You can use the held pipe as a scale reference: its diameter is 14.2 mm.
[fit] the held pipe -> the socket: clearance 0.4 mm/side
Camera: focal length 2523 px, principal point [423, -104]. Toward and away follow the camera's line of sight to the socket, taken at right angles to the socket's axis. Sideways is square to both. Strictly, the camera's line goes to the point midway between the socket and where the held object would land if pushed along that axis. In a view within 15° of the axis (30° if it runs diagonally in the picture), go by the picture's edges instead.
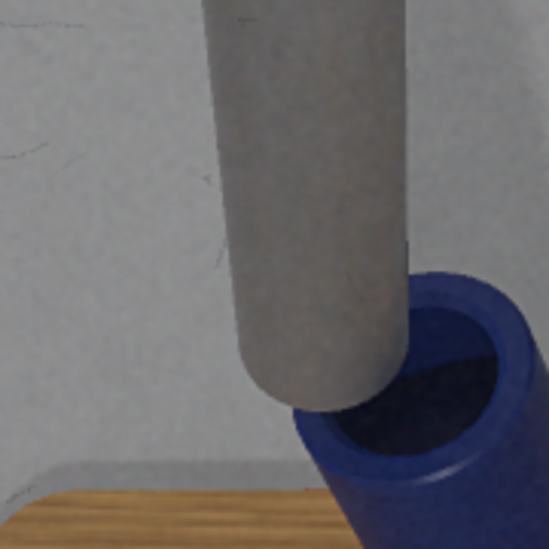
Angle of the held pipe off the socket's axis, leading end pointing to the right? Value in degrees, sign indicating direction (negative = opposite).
-13

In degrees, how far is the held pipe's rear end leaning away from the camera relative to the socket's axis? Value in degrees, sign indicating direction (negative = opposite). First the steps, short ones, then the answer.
Leading end at [323, 335]
30 mm back along its center line: [311, 124]
If it were straight, that would be at [201, 107]
The difference has a component of 53.4 px nearer to the camera
At about 9.54 px/mm, that's 53.4 / 9.54 = 5.6 mm
Its rear end leans asin(5.6 / 30) = 11° that way, so its leading end points further from the camera
=> -11

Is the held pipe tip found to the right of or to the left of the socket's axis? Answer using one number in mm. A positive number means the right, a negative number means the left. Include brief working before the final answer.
Leading end at [323, 335], socket at [411, 373]
Gap along the axis ≈ 8.6 mm
Pushed straight in, it lands at [354, 393]
Its miss has a component of 59.4 px to the left
Scale that way ≈ 11.81 px/mm
Offset = 59.4 / 11.81 = 5.0 mm
=> -5.0
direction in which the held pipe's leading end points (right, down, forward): [0.00, 0.65, 0.76]
